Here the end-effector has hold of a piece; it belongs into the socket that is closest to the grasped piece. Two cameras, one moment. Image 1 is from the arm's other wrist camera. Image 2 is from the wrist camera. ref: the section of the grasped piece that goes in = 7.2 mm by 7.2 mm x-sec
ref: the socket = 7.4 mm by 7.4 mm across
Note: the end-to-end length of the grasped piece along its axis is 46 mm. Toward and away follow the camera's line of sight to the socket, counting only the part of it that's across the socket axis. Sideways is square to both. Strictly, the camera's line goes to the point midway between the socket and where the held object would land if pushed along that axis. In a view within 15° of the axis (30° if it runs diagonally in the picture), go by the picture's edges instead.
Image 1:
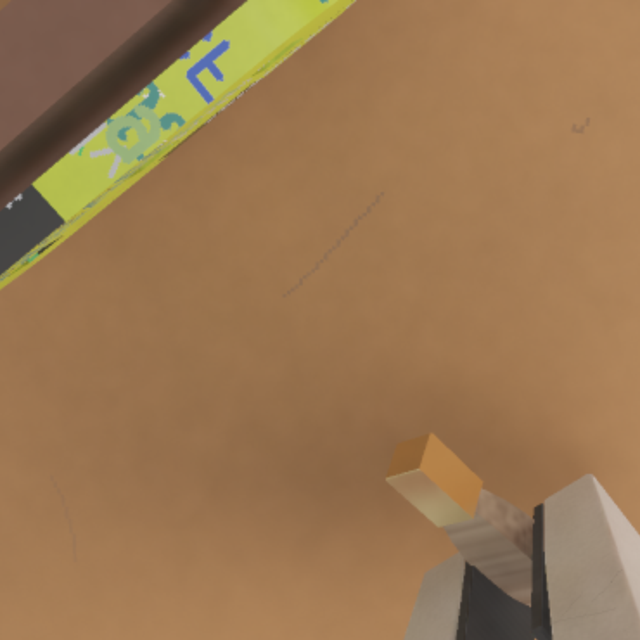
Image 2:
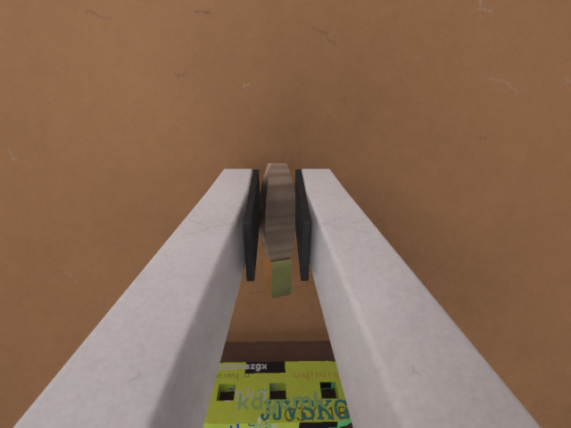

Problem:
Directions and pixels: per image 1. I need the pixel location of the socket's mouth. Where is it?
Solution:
(151, 160)

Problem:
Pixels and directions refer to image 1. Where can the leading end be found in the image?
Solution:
(407, 455)

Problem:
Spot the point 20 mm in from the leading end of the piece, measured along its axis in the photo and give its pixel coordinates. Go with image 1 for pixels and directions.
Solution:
(484, 526)

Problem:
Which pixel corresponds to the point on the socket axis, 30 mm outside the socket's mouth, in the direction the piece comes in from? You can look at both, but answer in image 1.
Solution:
(297, 332)

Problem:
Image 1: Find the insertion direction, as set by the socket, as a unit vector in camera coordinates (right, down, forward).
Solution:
[-0.59, -0.74, -0.32]

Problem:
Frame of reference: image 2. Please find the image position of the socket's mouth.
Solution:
(277, 391)

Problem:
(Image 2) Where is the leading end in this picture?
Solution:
(277, 292)

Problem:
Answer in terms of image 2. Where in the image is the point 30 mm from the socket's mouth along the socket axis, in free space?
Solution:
(277, 345)

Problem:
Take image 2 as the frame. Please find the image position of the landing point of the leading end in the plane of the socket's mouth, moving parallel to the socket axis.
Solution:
(278, 386)

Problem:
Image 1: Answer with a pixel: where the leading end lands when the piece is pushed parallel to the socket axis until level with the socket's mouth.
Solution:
(156, 158)

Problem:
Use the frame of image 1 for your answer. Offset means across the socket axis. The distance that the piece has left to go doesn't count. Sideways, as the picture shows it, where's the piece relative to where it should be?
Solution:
Too far right

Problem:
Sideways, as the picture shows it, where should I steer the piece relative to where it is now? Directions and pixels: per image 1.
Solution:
Further left

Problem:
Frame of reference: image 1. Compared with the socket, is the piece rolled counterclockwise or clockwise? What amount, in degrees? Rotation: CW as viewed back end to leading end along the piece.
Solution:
23 degrees counterclockwise

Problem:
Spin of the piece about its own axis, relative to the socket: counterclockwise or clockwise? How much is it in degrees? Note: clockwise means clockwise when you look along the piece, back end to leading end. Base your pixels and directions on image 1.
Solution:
23 degrees counterclockwise

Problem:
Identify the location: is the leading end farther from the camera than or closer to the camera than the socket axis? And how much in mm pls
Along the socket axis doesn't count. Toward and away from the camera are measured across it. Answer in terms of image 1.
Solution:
2 mm farther

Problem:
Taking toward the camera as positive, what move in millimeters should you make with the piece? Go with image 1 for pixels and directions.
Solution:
2 mm

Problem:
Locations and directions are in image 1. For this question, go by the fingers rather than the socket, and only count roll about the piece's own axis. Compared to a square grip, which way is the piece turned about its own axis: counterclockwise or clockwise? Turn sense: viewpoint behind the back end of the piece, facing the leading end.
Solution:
counterclockwise

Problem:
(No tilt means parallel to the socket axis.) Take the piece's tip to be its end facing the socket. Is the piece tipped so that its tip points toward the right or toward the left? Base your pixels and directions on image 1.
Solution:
Its tip points toward the left.

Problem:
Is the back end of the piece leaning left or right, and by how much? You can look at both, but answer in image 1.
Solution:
Right, 6°

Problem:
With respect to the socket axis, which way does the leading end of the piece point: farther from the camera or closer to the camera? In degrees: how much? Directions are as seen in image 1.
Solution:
15 degrees closer

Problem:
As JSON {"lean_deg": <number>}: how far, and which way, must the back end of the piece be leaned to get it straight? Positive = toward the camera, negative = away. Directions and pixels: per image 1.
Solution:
{"lean_deg": 15}
